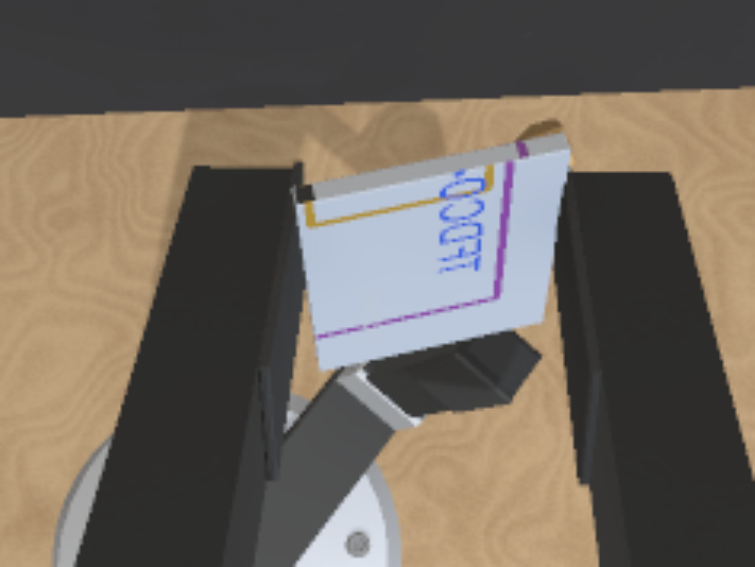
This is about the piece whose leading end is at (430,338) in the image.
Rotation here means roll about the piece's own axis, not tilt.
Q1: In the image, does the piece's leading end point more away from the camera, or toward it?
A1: Away
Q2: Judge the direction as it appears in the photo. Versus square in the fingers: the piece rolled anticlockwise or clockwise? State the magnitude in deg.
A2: 15 degrees anticlockwise
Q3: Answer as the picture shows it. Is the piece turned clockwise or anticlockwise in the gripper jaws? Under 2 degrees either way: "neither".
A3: Anticlockwise
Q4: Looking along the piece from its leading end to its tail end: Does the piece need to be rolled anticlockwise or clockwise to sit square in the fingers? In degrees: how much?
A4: 15 degrees anticlockwise
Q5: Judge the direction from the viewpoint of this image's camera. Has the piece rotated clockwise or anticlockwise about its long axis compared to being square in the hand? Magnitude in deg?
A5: 15 degrees anticlockwise
